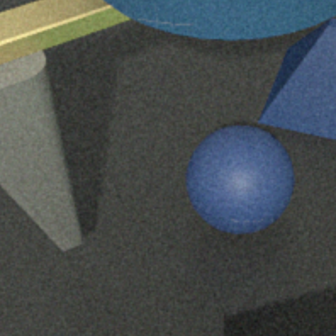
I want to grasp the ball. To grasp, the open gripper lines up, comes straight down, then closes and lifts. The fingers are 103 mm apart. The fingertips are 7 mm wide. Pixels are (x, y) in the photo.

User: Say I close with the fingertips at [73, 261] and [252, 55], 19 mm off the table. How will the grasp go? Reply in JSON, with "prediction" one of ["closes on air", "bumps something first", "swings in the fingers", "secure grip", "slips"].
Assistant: {"prediction": "closes on air"}
